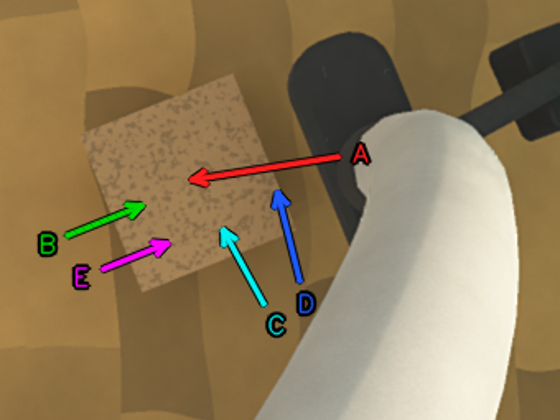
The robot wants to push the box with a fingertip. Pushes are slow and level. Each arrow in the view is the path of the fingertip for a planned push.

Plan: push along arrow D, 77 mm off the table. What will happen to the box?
It slides, and turns counterclockwise by about 20° (seen from above).
